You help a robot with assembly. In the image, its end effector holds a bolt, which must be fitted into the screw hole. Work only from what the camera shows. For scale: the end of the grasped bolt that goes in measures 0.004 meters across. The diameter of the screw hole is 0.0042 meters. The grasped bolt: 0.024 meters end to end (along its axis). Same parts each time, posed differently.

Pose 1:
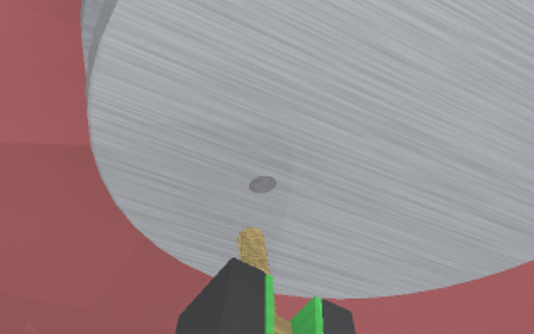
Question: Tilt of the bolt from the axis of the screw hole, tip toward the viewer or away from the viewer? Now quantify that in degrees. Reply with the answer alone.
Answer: Away, 18.9°
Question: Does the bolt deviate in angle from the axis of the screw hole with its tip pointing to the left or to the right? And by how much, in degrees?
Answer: Right, 1.0°
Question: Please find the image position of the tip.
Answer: (250, 237)
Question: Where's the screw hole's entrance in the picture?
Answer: (262, 184)

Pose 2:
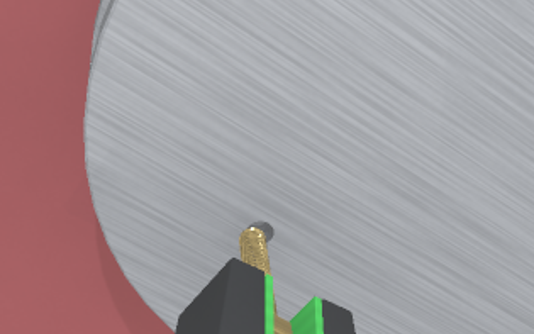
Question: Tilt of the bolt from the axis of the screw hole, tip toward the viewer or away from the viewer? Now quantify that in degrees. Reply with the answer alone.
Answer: Away, 0.2°
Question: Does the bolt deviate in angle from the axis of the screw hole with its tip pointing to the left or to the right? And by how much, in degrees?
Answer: Right, 0.7°
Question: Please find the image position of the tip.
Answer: (252, 238)
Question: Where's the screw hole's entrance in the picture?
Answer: (259, 233)
